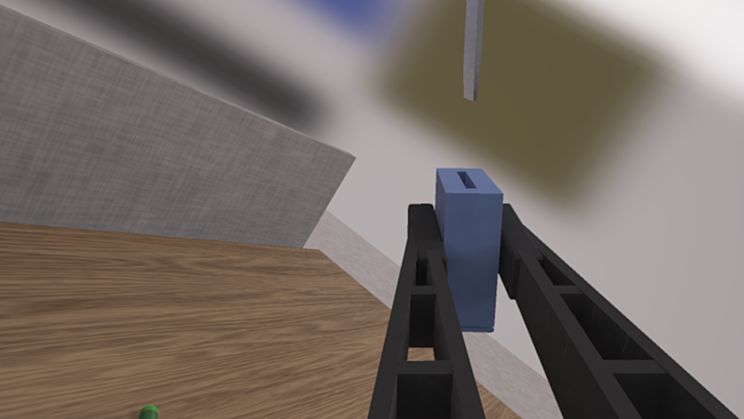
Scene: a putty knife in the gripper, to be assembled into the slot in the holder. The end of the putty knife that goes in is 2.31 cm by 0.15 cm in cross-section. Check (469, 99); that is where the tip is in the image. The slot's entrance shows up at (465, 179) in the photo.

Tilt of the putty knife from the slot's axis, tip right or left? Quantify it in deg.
0°
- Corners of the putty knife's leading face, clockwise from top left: (463, 97), (466, 97), (476, 100), (473, 100)
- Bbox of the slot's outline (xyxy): [456, 171, 477, 188]
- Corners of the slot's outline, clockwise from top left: (456, 171), (465, 171), (477, 188), (466, 188)
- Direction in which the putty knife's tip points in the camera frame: [0.00, 0.97, 0.25]

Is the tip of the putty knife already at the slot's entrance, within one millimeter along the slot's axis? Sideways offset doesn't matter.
No
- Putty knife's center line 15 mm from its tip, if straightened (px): (472, 41)
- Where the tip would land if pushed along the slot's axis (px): (465, 179)
